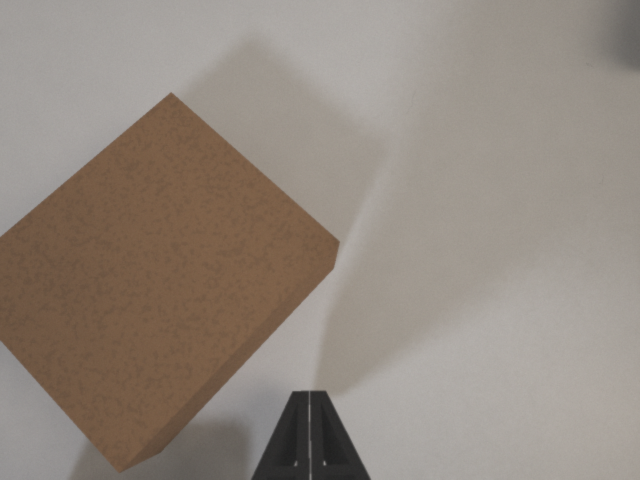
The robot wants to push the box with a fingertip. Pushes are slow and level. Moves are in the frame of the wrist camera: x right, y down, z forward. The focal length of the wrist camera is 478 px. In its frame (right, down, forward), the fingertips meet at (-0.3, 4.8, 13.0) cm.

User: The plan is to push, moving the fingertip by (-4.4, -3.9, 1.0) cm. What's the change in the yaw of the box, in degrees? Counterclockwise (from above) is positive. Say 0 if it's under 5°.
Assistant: 0

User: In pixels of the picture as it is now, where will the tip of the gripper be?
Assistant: (159, 270)

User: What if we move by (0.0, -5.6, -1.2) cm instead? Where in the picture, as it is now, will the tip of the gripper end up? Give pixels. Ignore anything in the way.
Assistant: (308, 206)

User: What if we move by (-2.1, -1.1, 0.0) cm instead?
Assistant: (234, 374)

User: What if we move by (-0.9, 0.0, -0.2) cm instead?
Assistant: (274, 417)

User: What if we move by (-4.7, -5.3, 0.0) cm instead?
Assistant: (138, 220)
